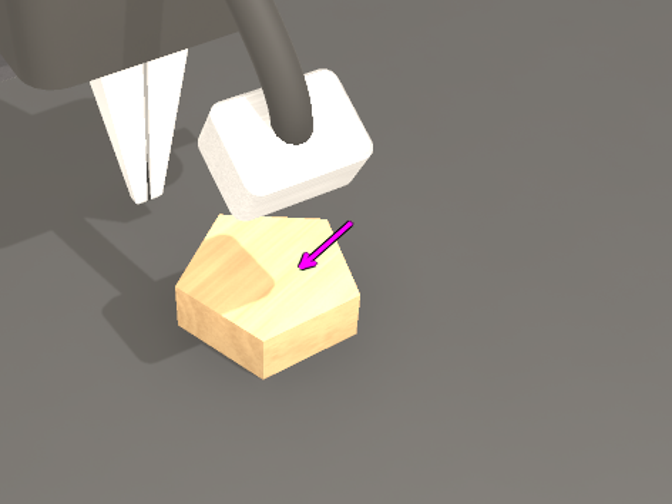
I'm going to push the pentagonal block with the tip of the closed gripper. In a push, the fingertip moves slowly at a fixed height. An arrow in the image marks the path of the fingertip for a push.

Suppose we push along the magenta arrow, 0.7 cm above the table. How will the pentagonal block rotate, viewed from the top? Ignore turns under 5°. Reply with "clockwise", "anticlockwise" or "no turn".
no turn
